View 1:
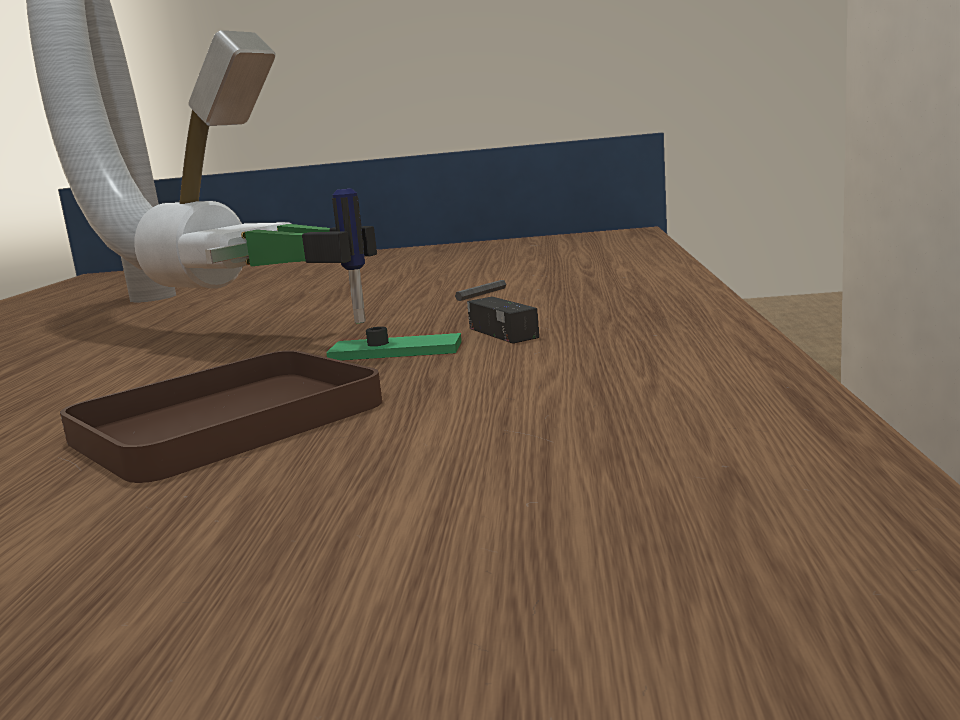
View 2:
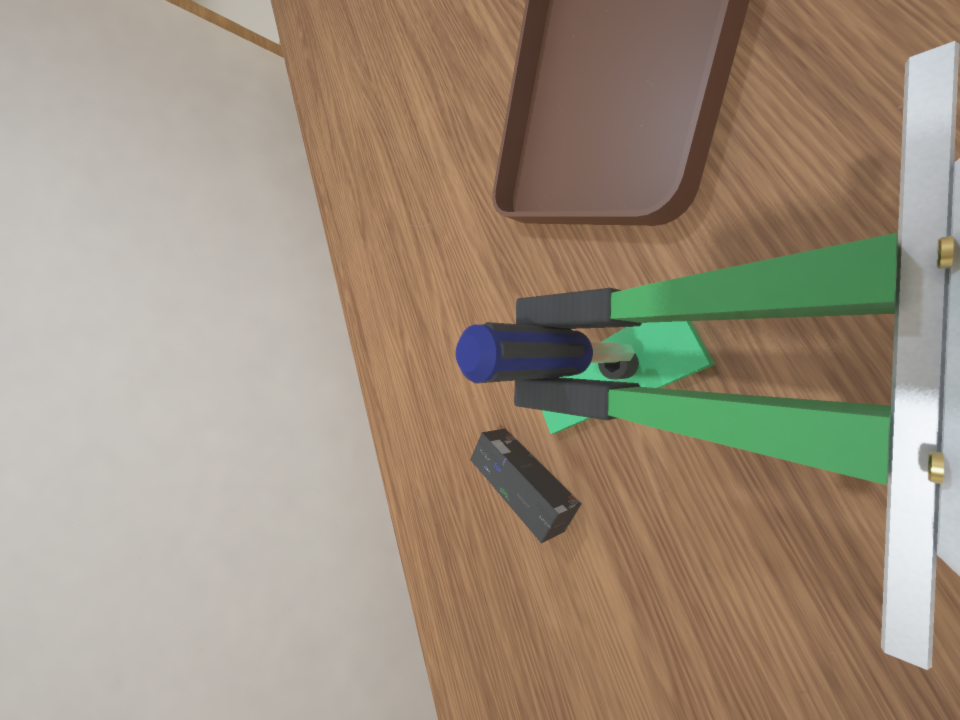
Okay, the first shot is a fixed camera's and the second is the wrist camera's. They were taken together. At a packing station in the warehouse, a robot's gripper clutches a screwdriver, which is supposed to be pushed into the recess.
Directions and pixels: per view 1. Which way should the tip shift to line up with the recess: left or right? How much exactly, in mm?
Right, 10 mm

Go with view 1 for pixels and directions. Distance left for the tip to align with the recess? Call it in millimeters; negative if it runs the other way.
-10

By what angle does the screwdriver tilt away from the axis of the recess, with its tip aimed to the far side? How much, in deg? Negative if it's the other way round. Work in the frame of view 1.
-1.0

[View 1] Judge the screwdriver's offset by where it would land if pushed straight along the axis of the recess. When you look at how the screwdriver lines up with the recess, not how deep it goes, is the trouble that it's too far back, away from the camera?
Yes

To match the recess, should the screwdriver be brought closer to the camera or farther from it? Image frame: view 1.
Closer
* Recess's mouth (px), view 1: [376, 328]
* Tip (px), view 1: [360, 322]
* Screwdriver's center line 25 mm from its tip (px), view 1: [355, 286]
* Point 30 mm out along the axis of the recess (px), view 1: [370, 285]
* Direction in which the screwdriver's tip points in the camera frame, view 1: [0.09, 0.97, 0.24]
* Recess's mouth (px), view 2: [612, 363]
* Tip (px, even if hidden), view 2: [626, 352]
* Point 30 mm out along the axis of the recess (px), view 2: [574, 363]
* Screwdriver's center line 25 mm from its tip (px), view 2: [595, 352]
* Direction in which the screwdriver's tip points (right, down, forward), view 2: [0.73, -0.02, 0.68]
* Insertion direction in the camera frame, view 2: [0.74, 0.00, 0.68]
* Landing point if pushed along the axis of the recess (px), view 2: [632, 352]
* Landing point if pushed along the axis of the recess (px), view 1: [361, 329]

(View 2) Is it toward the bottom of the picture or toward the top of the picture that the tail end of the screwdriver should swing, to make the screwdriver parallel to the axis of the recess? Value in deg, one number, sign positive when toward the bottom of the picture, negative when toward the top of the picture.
-1.0

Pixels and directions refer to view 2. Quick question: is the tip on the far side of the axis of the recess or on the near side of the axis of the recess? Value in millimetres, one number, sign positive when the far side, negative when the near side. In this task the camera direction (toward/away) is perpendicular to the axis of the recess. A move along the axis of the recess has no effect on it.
-9

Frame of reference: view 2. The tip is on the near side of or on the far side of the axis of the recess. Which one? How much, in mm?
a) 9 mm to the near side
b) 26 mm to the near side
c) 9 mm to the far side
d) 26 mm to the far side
a
